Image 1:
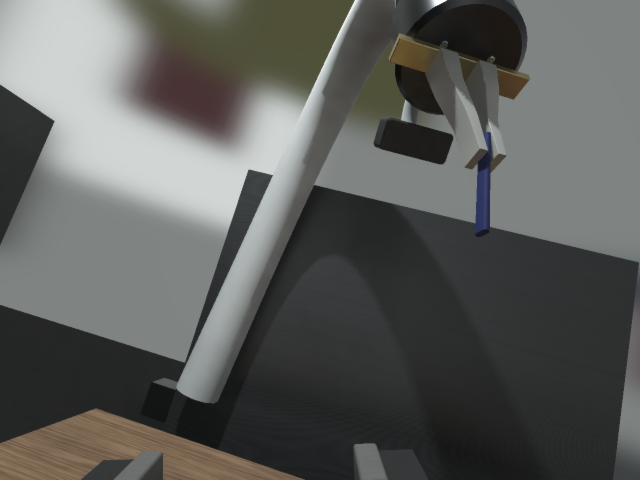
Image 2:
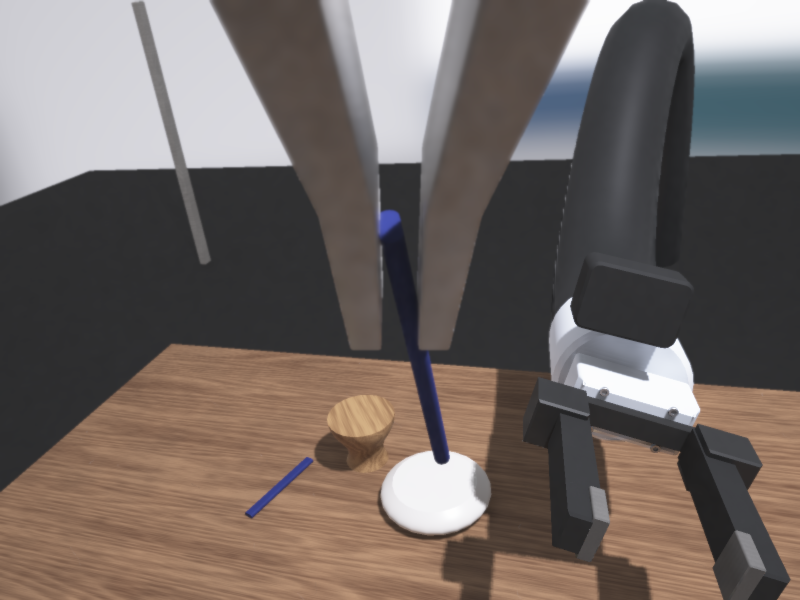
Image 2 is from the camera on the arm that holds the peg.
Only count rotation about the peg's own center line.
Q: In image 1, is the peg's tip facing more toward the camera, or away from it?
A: Toward
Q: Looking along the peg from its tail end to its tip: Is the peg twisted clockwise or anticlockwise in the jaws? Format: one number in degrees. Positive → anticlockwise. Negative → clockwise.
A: 9
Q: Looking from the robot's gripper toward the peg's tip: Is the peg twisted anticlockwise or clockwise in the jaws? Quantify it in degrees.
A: Anticlockwise, 9°
